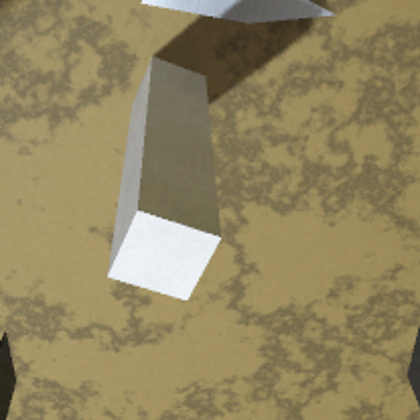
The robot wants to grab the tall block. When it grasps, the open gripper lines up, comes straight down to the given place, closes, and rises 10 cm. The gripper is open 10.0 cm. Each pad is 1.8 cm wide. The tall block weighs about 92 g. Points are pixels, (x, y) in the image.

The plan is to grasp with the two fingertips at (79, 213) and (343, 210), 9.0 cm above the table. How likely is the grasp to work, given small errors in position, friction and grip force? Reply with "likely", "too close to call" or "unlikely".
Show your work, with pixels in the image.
Way in: clear.
The fingers overlap it by 3.7 cm from their tips.
Width at the pads: 3.6 cm
Once gripped, the pads press on it head-on.
Weight: about 92 g
Center of mass: (166, 156), 1.0 cm horizontally from the middle of where it's gripped
The pads can hold that.
Answer: likely
